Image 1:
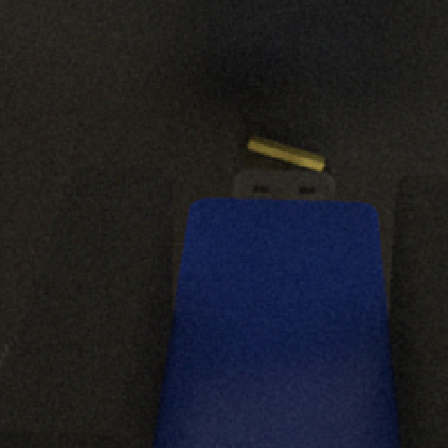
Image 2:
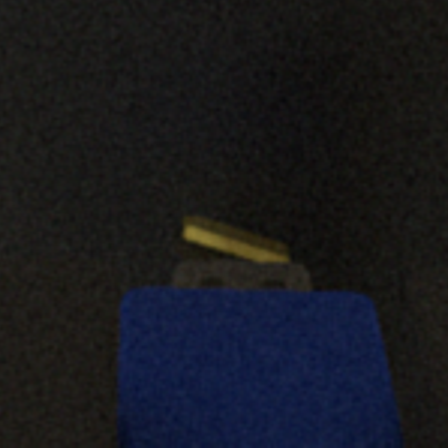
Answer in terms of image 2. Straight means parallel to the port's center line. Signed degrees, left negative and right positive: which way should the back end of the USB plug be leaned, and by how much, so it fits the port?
+2°
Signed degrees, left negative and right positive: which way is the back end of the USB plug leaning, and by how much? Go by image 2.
-2°
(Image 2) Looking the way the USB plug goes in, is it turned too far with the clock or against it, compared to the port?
Against it
